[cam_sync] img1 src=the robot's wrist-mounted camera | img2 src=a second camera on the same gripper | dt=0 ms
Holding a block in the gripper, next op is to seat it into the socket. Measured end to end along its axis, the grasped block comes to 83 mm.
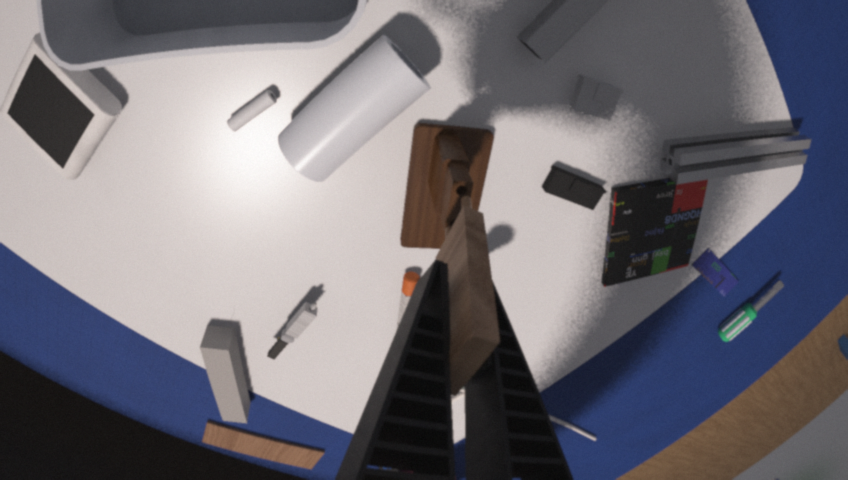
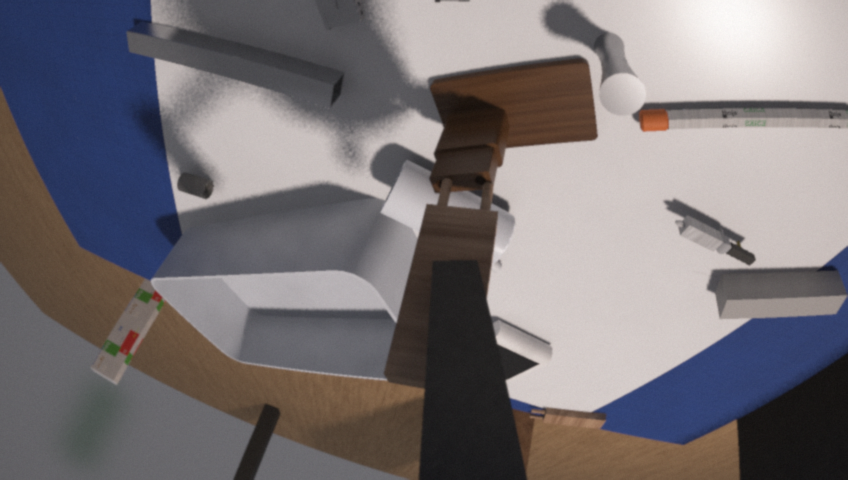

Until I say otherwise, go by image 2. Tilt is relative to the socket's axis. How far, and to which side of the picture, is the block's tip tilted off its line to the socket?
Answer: 4° to the left

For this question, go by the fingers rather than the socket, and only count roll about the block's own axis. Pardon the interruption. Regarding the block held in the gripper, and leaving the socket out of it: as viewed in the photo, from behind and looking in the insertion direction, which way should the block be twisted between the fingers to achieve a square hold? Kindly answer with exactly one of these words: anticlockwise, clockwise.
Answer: clockwise

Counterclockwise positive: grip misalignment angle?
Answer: +3°

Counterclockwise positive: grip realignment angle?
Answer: -3°

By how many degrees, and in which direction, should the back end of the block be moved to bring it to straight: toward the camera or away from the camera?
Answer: 7°, toward the camera

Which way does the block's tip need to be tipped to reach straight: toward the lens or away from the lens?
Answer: Away from the lens, by 7°.

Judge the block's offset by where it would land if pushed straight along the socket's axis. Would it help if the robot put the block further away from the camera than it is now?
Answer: Yes

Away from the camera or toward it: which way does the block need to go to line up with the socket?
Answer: away

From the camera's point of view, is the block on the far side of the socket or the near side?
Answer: The near side

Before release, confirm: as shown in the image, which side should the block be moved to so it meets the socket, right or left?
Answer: Left

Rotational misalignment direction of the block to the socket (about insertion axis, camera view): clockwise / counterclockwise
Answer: clockwise
